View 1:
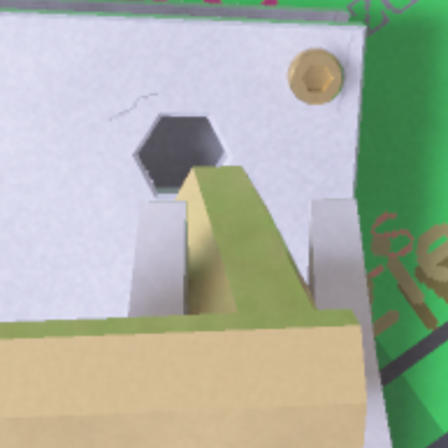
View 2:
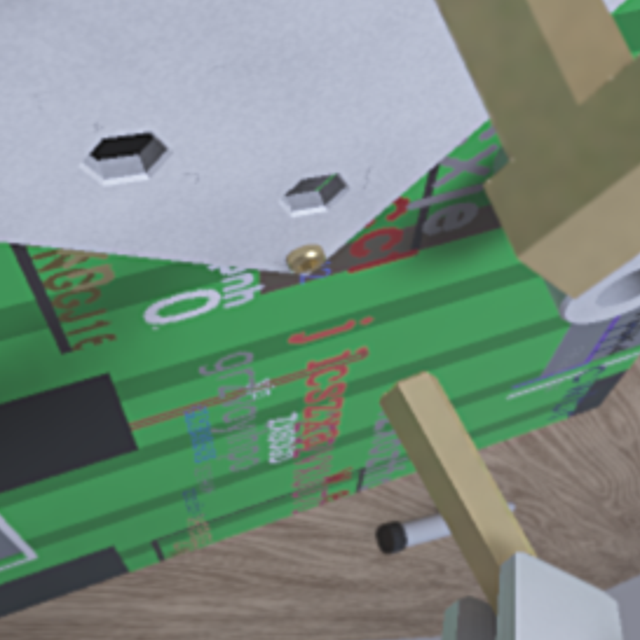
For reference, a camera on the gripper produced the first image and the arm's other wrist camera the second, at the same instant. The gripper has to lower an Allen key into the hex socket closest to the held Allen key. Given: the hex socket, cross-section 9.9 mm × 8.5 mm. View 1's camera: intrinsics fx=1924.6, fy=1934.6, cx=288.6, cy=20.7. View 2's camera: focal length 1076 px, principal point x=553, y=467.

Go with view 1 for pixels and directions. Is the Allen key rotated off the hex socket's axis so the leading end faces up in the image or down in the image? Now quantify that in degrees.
Down, 5°

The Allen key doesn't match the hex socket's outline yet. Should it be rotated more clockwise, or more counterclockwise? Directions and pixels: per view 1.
It should be rotated more clockwise.

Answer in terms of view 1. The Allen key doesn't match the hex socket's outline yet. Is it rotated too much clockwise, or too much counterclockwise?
It's rotated too much counterclockwise.

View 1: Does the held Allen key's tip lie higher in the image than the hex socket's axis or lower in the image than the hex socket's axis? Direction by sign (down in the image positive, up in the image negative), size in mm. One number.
-2.0

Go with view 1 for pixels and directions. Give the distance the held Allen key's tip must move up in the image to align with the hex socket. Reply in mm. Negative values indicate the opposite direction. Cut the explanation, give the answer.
-2.0

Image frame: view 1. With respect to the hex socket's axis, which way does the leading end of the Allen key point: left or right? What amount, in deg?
Right, 3°

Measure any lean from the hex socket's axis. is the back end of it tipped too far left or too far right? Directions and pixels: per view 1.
left

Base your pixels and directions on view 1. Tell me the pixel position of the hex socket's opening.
x=183, y=156

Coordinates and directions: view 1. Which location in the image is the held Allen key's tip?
x=217, y=207

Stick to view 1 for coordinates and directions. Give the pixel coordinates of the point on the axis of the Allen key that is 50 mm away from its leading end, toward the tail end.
x=261, y=330

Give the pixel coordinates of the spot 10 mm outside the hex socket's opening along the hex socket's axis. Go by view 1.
x=192, y=177

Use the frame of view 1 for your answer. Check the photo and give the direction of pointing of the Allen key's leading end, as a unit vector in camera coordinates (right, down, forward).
[-0.09, -0.07, 0.99]

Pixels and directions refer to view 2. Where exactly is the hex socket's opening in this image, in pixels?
x=314, y=195

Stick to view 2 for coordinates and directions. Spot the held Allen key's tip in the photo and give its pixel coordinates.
x=405, y=386

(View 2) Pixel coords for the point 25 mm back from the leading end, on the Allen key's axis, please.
x=493, y=544

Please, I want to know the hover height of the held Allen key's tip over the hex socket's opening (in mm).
30.7 mm

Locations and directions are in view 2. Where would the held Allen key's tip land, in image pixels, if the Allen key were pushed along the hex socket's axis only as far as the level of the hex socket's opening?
x=325, y=197

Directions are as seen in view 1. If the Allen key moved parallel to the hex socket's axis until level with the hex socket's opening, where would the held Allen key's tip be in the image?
x=184, y=138

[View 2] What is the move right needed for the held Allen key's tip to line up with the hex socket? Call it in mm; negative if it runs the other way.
-1.2
